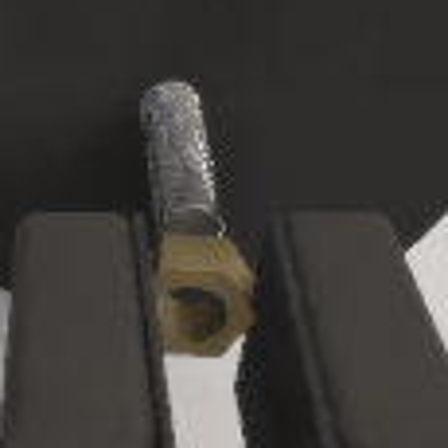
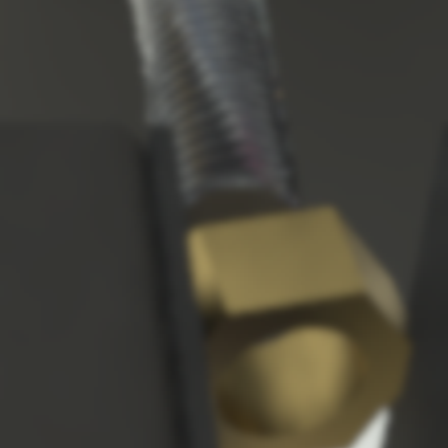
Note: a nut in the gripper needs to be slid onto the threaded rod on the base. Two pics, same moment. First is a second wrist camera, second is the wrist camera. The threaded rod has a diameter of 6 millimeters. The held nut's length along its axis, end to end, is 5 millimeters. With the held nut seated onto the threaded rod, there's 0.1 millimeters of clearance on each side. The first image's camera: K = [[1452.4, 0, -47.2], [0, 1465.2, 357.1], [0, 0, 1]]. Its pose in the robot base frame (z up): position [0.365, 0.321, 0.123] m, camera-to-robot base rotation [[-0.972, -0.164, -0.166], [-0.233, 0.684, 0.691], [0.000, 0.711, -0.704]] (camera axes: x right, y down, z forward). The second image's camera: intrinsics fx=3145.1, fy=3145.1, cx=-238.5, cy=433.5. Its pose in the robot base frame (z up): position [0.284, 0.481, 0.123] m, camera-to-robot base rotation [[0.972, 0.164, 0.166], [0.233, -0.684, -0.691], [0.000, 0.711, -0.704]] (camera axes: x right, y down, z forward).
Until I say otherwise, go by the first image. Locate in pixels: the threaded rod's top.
(191, 231)
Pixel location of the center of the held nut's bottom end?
(193, 276)
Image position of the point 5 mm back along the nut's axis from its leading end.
(191, 313)
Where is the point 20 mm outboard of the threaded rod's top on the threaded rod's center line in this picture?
(219, 394)
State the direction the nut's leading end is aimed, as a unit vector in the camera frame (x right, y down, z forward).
[0.16, -0.67, 0.72]
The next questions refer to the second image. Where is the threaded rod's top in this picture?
(235, 233)
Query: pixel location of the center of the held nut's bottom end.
(257, 295)
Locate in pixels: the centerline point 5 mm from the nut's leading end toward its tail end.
(289, 383)
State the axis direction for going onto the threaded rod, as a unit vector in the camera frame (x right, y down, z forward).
[0.00, -0.71, 0.70]
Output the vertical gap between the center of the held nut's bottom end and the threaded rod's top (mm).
4.9
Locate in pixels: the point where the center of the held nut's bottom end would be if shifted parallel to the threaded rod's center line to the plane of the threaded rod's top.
(244, 217)
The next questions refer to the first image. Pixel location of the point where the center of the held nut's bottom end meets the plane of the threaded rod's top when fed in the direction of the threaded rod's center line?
(186, 239)
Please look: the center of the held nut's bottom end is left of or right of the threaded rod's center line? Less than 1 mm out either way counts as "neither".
neither
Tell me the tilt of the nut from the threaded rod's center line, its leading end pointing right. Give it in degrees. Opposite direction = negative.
8
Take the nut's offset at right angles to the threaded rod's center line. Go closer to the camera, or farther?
Closer.
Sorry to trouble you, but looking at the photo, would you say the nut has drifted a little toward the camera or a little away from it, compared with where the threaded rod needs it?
away
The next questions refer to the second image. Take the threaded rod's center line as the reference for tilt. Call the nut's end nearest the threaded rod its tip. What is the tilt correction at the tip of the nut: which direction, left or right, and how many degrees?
Right, 8°
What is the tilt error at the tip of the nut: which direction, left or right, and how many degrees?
Left, 8°
